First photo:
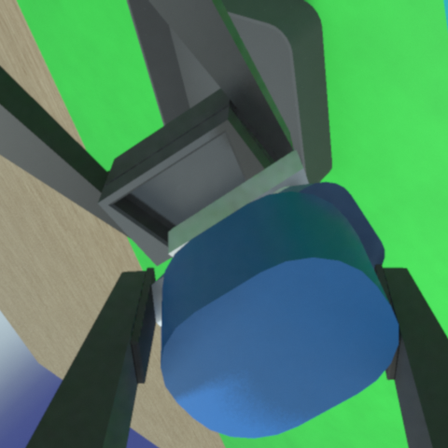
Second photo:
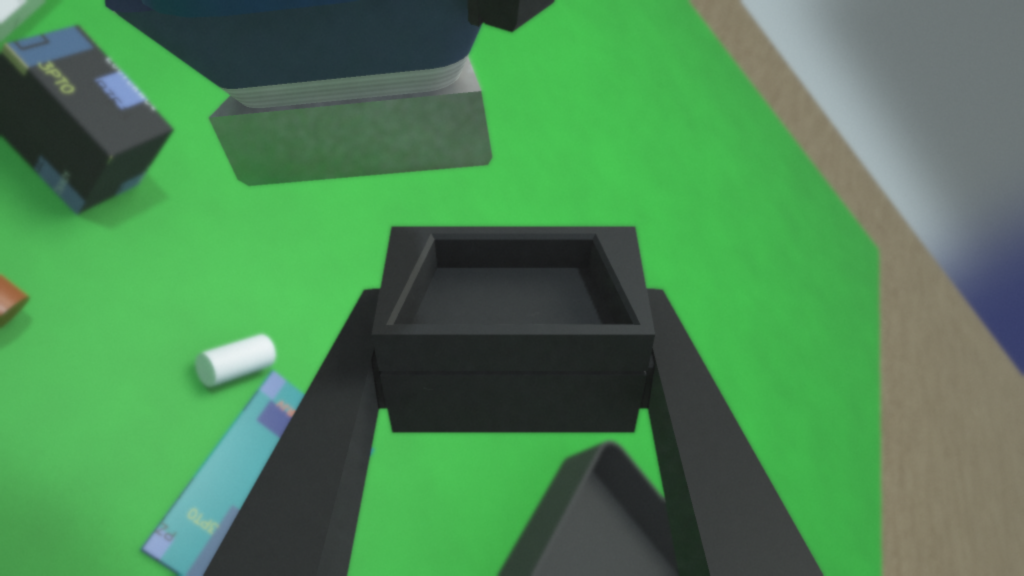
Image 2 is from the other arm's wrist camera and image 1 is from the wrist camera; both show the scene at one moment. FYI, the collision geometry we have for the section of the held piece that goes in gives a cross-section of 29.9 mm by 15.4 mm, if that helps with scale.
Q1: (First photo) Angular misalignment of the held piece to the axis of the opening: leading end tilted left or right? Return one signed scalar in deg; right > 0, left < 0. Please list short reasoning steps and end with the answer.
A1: Leading end at x=252, y=217
30 mm back along its center line: x=270, y=303
If it were straight, that would be at x=250, y=312
The difference has a component of 18.0 px right
At about 6.06 px/mm, that's 18.0 / 6.06 = 3.0 mm
Its rear end leans asin(3.0 / 30) = 6° that way, so its leading end points left
=> -6
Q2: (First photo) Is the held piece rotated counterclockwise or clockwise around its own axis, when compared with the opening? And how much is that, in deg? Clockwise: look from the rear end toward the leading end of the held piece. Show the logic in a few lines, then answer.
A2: Across its leading end, its midline runs from x=195, y=252 to x=311, y=180
Matched to the opening, that would run from x=196, y=253 to x=310, y=179
So it's rolled about 1° clockwise
=> clockwise, 1 deg
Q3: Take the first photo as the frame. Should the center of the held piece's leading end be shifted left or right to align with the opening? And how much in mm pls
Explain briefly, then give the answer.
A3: Leading end at x=252, y=217, opening at x=189, y=198
Gap along the axis ≈ 22.0 mm
Pushed straight in, it lands at x=252, y=166
Its miss has a component of 59.7 px right
Scale that way ≈ 4.36 px/mm
Offset = 59.7 / 4.36 = 13.7 mm
=> left, 13.7 mm
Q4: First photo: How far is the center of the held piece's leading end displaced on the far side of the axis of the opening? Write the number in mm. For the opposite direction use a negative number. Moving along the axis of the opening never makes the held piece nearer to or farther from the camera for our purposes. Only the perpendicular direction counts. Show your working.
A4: The first photo: leading end at x=252, y=217, opening at x=189, y=198
The second photo: leading end at x=376, y=140, opening at x=513, y=276
Let g be the gap along the axis, d the offset away from the first photo's camera, and s the offset to the right in the first photo
s ≈ 13.7 mm
In the first photo it looks 1.7 mm out along the axis: 0.51 g + 0.86 d - 0.07 s = 1.7
In the second photo it looks 16.6 mm out along the axis: 0.71 g + 0.53 d + 0.45 s = 16.6
Solving: g = 22.2 mm, d = -10.1 mm
=> -10.1
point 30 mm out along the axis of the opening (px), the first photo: x=177, y=274
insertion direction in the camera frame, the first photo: [-0.01, -0.58, 0.81]
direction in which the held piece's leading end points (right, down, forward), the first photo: [-0.11, -0.53, 0.84]
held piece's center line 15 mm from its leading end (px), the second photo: x=341, y=23
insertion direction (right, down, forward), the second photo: [0.00, 0.71, 0.71]
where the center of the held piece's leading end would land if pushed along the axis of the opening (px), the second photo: x=396, y=269
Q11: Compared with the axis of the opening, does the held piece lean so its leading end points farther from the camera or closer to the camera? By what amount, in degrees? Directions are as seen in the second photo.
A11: closer, 1 deg
